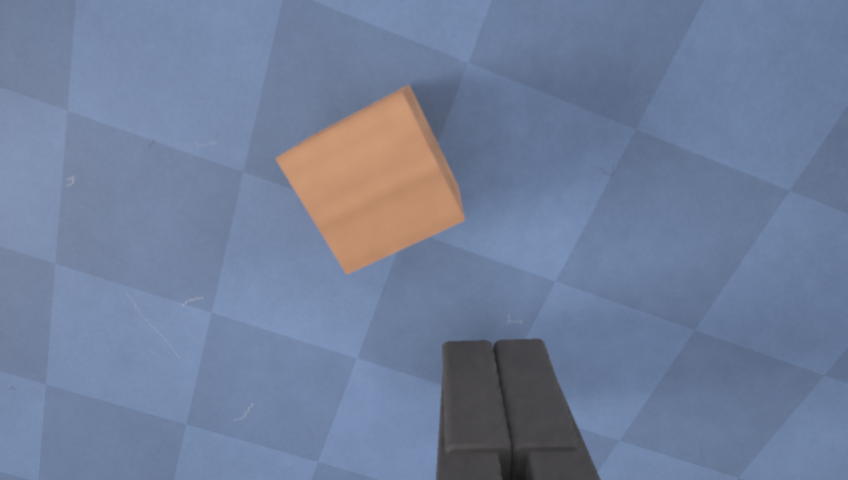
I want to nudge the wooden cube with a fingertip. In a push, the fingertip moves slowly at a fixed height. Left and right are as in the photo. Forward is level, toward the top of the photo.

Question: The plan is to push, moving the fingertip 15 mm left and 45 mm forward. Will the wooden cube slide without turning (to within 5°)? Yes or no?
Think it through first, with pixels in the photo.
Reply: The push goes from (491, 388) to (419, 181).
In the photo, it goes mostly up.
The center of mass is at (379, 173).
The push's line passes right of the center of mass.
Pushing up, right of the center of mass, turns it counterclockwise.
Answer: No

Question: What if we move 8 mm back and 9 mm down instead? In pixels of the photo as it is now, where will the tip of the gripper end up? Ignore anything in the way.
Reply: (485, 389)

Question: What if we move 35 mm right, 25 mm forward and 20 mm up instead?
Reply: (748, 342)
